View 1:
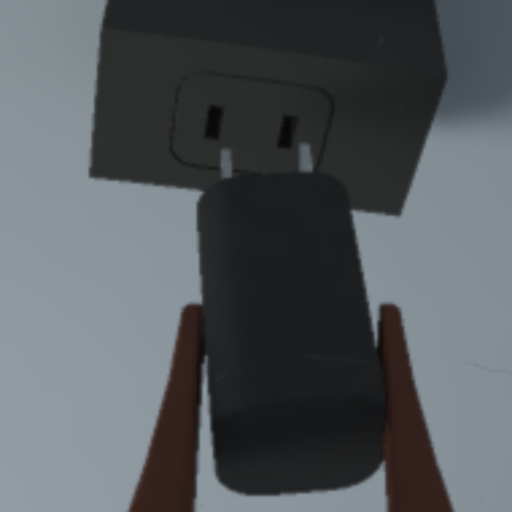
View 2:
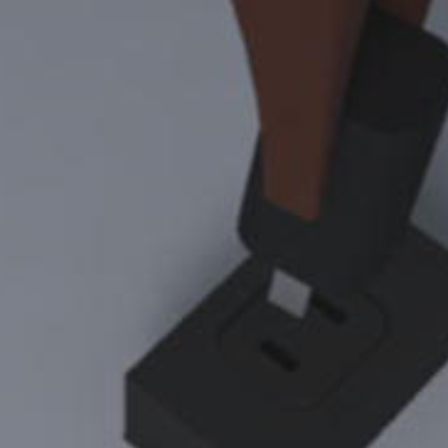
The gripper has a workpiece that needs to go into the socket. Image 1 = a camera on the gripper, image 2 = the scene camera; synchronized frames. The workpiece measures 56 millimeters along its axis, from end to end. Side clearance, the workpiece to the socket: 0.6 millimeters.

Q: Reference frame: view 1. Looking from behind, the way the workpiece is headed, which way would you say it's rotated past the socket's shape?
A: Counterclockwise.
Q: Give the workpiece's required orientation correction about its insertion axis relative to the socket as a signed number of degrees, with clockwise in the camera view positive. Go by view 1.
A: 10°
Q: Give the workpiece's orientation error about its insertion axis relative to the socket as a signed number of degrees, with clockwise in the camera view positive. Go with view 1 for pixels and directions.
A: -10°
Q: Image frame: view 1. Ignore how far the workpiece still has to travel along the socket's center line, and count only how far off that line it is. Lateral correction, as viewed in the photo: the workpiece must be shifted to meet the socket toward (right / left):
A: Left
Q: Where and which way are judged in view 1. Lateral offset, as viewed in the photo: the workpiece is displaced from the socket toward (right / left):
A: Right
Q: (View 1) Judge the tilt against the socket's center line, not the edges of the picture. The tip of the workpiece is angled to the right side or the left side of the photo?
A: It is angled to the left side.
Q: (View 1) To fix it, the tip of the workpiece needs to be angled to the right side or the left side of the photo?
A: It needs to be angled to the right side.
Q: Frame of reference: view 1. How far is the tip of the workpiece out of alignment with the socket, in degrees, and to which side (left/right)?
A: 6 degrees, left
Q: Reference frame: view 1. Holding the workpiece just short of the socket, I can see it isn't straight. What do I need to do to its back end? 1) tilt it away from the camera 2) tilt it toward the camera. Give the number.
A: 2
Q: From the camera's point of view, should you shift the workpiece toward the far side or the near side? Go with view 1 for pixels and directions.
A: The far side
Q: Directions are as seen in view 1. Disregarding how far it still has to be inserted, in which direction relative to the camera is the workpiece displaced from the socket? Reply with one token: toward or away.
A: toward
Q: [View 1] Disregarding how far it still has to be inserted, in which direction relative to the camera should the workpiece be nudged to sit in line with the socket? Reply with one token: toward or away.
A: away
